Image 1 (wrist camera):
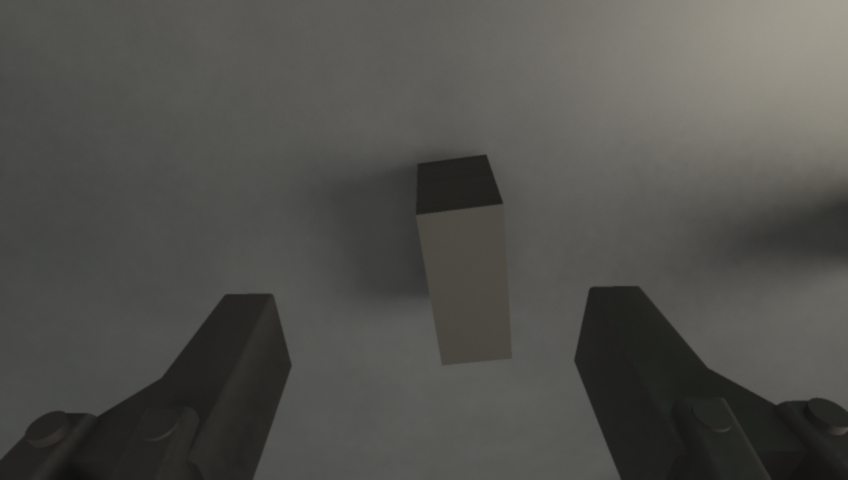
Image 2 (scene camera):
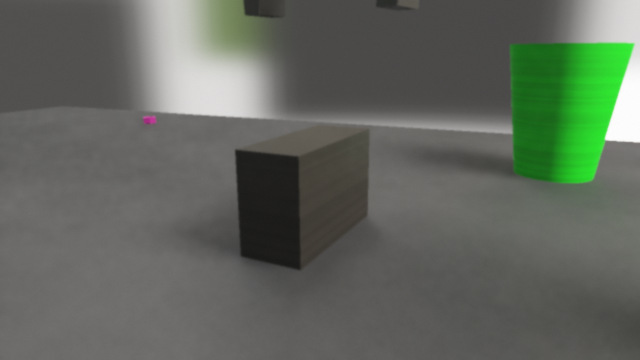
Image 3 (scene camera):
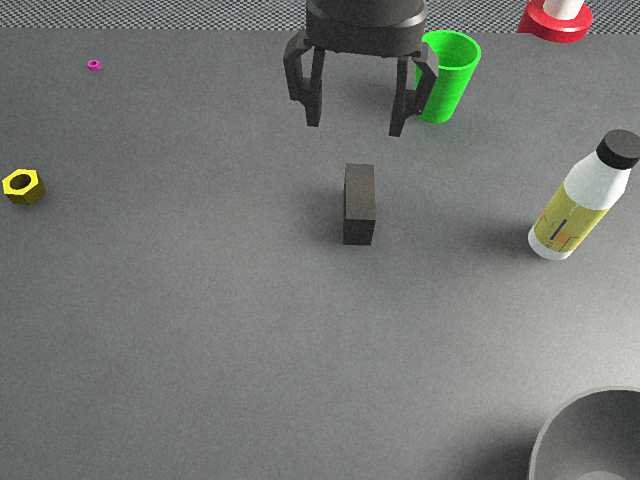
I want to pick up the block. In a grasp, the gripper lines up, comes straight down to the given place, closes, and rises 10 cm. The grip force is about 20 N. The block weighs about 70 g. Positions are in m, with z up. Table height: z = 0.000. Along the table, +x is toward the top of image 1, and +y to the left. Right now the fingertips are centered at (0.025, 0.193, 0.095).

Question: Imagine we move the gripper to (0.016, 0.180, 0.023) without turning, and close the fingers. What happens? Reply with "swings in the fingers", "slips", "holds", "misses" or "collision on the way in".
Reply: holds

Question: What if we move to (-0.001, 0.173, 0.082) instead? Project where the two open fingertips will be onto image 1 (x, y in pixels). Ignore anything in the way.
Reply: (389, 373) and (623, 369)

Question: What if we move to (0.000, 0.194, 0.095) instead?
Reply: (294, 411) and (555, 406)
